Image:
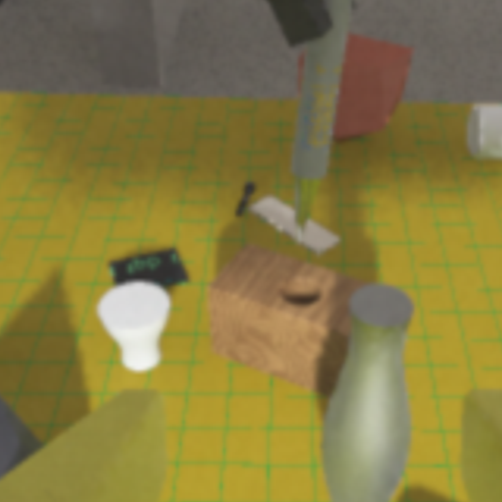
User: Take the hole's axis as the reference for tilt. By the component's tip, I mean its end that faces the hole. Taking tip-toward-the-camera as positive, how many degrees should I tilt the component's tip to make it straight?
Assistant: -6 degrees
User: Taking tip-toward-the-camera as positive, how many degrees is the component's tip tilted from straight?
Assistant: 6 degrees
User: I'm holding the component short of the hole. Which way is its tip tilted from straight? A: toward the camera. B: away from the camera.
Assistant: A
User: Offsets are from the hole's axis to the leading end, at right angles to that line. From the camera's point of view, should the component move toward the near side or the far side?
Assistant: Toward the near side.
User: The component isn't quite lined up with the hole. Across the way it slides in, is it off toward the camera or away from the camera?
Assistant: away
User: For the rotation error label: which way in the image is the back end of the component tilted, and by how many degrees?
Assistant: Right, 5°
